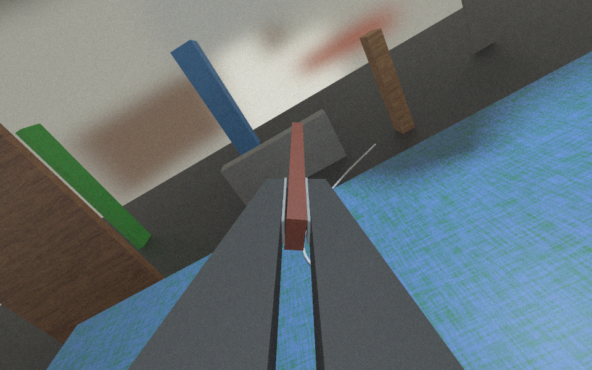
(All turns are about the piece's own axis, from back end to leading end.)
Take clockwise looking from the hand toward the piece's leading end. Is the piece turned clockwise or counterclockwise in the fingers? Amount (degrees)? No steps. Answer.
Clockwise, 4 deg
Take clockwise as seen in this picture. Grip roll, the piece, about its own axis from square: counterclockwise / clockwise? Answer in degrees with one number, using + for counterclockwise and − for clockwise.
-4
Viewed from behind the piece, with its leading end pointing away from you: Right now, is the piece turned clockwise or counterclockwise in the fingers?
Clockwise
